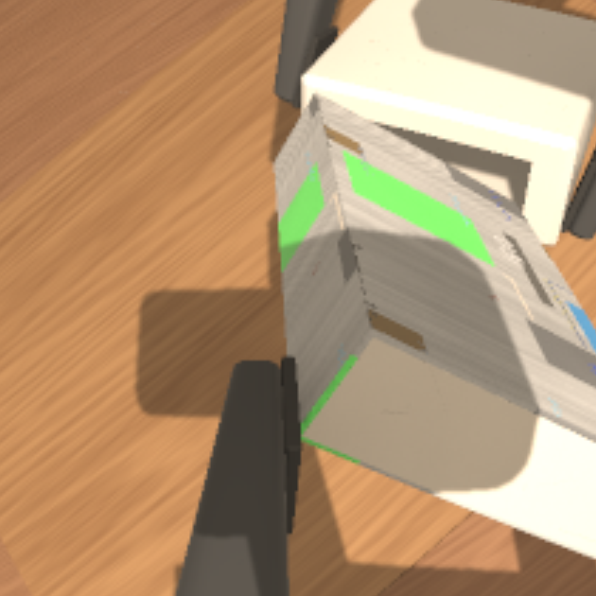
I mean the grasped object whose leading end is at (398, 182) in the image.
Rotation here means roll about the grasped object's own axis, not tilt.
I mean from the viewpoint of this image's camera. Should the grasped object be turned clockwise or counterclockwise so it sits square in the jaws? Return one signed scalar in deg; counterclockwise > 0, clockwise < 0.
26

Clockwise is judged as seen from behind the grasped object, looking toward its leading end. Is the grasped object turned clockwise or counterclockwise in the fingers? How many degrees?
clockwise, 26 deg

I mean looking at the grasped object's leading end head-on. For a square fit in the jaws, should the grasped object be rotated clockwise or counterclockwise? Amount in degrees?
clockwise, 26 deg

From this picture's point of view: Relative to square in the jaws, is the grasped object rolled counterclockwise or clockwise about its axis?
clockwise

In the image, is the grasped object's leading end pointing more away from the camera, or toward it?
away
